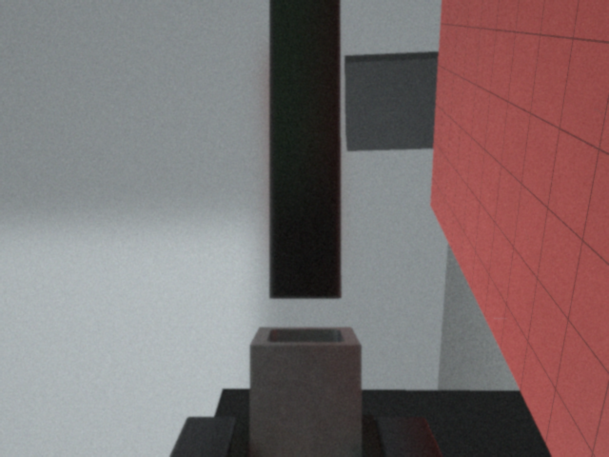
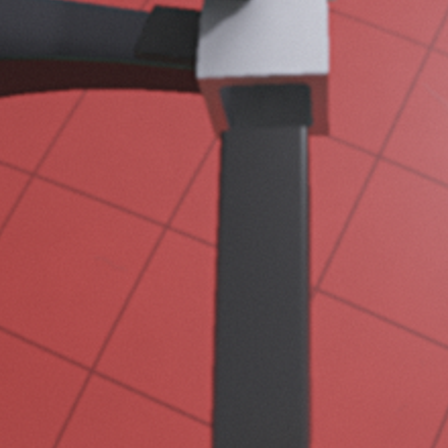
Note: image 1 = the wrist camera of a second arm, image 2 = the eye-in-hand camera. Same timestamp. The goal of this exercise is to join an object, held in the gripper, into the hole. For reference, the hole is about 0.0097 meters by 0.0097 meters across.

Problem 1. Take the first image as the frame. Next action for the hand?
It's lined up and straight, so push it straight in.
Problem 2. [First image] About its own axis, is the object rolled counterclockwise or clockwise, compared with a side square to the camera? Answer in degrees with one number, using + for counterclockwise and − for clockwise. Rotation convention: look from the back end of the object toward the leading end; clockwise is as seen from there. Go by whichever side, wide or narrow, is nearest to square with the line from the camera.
0
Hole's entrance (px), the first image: [305, 335]
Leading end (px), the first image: [305, 295]
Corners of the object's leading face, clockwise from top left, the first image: [273, 291], [337, 291], [341, 298], [268, 298]
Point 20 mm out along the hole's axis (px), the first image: [305, 183]
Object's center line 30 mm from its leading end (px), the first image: [304, 68]
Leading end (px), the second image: [267, 149]
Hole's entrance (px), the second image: [267, 107]
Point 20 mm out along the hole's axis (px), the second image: [265, 279]
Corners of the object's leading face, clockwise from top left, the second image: [218, 129], [308, 126], [311, 167], [230, 169]
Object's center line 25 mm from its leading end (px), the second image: [264, 380]
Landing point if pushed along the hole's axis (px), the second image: [267, 107]
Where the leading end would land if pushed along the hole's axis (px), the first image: [305, 335]
